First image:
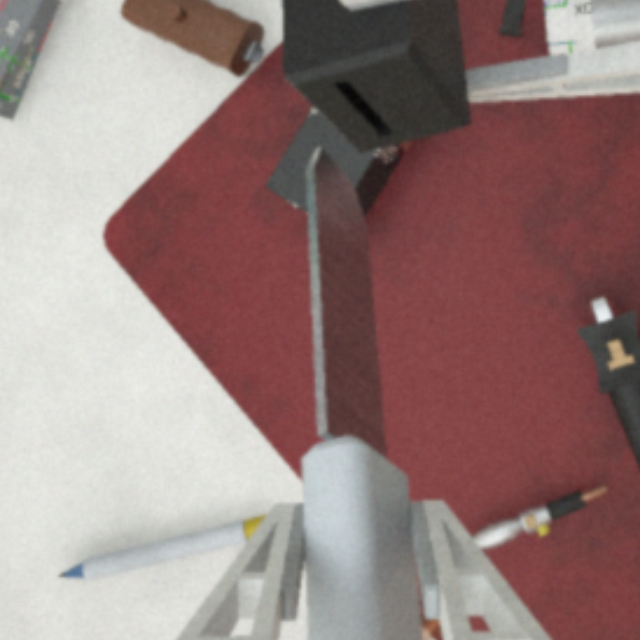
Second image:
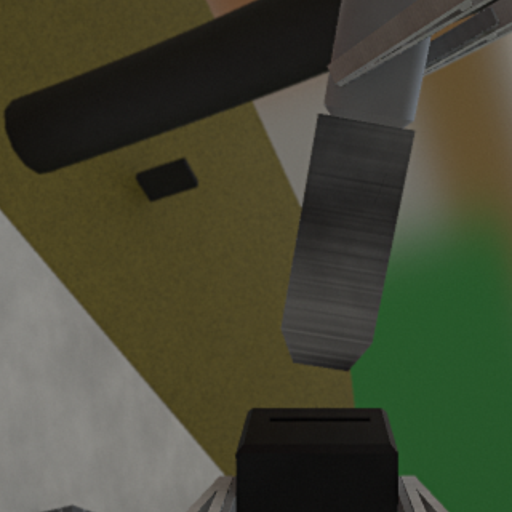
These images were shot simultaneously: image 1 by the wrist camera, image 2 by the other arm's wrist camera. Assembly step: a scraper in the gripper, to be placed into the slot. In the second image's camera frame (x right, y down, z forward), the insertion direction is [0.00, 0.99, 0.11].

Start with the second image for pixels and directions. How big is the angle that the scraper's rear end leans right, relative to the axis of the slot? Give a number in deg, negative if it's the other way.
10

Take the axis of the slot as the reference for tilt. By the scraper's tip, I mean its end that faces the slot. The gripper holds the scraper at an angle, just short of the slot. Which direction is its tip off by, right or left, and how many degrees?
Left, 10 degrees

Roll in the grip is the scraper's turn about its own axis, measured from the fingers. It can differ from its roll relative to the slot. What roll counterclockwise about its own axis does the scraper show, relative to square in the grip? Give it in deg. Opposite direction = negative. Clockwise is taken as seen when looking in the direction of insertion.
26

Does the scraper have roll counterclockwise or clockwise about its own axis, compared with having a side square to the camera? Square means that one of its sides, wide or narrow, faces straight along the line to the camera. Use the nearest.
counterclockwise

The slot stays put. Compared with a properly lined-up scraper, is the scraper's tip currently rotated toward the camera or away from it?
The tip is rotated 6° away from the camera.

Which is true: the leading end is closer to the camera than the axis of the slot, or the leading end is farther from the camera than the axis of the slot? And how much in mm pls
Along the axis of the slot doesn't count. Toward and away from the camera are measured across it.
6.7 mm farther

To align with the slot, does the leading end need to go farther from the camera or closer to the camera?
closer

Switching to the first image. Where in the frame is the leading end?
(335, 165)

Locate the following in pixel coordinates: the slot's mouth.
(365, 110)

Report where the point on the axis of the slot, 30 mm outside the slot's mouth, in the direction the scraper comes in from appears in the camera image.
(373, 253)

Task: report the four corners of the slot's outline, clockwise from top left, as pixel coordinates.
(333, 84), (346, 81), (393, 133), (381, 137)

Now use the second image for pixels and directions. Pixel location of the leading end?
(320, 366)

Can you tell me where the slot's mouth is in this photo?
(319, 419)

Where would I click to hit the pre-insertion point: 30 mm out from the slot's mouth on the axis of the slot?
(320, 290)

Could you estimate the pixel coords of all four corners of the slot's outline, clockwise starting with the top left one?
(270, 417), (369, 417), (370, 421), (269, 421)

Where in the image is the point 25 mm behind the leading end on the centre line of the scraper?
(339, 266)

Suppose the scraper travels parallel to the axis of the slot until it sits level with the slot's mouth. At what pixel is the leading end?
(320, 409)

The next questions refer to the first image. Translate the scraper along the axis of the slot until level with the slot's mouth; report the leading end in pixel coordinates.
(333, 118)
